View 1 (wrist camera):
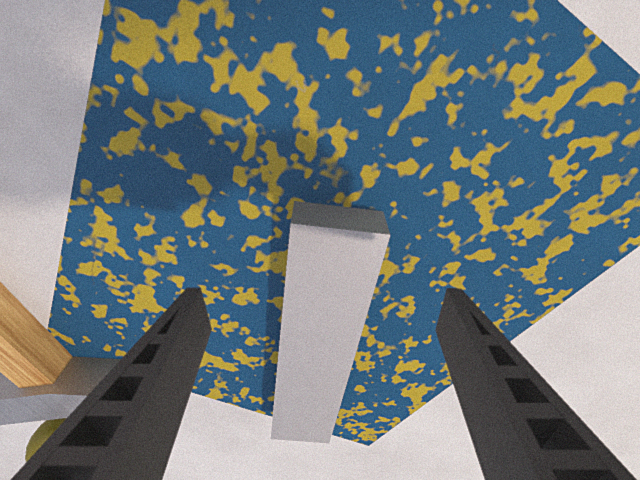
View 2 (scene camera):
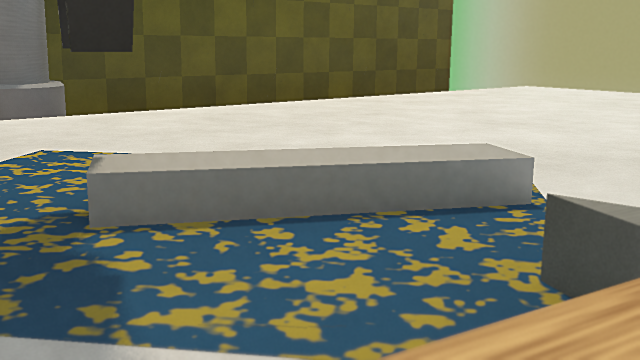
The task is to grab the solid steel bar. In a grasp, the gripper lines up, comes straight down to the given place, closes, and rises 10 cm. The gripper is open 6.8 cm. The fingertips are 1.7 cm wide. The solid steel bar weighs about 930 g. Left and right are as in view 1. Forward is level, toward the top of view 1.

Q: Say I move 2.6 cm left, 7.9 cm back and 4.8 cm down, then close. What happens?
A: A finger hits the solid steel bar on the way in.
